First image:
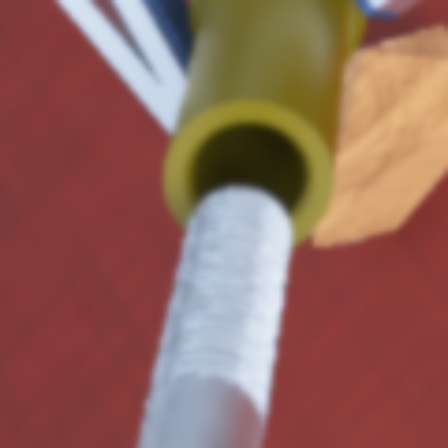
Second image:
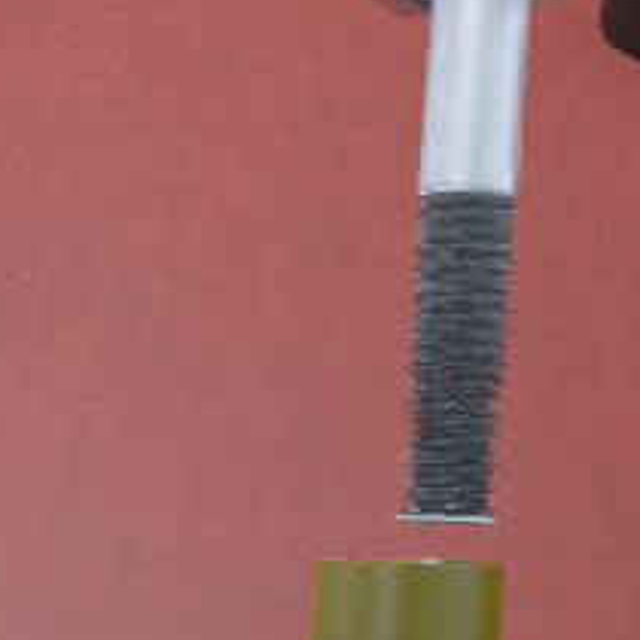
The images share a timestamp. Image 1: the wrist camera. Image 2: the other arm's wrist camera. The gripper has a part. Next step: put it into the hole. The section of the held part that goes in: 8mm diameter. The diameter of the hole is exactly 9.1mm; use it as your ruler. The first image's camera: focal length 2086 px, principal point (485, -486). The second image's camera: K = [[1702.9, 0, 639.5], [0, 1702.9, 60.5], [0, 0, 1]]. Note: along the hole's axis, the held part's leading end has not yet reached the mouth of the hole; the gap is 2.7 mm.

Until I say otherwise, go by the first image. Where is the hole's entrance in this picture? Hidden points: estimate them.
(248, 179)
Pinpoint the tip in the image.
(240, 231)
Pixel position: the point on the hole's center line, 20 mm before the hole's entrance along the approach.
(223, 327)
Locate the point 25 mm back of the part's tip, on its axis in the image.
(201, 435)
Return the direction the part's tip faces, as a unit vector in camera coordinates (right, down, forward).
[-0.02, -0.19, 0.98]
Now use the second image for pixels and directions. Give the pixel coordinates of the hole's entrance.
(412, 561)
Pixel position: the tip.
(447, 523)
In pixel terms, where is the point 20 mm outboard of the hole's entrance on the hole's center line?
(430, 282)
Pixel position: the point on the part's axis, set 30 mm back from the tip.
(474, 122)
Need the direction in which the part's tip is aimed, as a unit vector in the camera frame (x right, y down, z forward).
[-0.04, 0.97, -0.25]
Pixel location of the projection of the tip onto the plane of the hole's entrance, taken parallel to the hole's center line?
(445, 561)
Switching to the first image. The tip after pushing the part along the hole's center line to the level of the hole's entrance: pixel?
(243, 213)
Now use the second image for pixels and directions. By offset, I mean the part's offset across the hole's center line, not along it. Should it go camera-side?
Yes.
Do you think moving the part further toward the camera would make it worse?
No
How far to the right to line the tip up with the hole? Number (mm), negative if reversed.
-2.4
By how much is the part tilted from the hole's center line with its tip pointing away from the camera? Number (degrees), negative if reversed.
0
